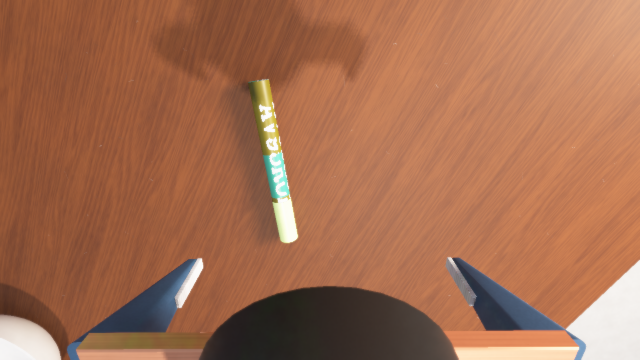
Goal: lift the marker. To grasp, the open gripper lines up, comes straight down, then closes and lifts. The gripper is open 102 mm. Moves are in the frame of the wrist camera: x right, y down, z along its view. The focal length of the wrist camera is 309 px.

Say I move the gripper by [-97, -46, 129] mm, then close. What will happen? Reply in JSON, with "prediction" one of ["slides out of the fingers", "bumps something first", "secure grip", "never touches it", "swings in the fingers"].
{"prediction": "bumps something first"}

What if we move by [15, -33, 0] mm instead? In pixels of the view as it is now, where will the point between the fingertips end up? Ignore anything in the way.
[359, 183]

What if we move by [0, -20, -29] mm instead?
[325, 223]
